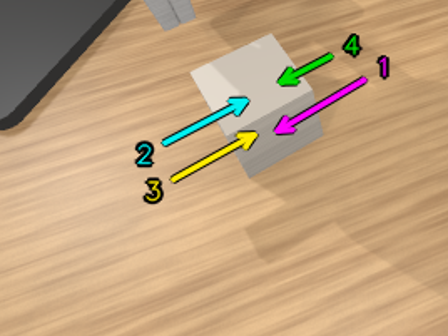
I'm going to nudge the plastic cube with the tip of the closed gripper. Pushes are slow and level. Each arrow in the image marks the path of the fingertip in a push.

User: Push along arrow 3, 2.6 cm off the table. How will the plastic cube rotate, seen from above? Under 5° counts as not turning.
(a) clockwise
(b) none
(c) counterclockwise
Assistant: c

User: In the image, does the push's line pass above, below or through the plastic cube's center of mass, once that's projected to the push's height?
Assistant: Below it

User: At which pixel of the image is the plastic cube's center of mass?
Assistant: (260, 105)

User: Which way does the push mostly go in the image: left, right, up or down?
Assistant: right

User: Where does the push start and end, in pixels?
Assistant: From (173, 179) to (253, 135)
